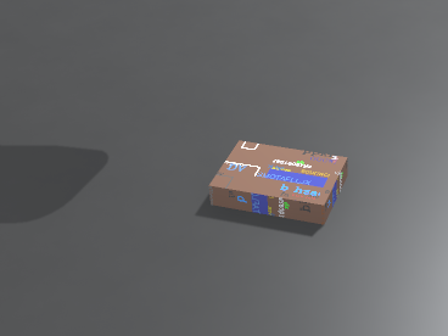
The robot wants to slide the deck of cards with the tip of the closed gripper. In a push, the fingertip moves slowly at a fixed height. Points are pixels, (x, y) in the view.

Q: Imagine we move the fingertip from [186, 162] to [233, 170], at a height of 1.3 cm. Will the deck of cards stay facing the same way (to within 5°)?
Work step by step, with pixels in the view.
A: In the view, it goes mostly right.
The center of mass is at [279, 180]. Projected to the push's height, it's at [279, 175].
The push's line passes through the center of mass.
Pushing right, through the center of mass, slides it with almost no turn.
Answer: Yes
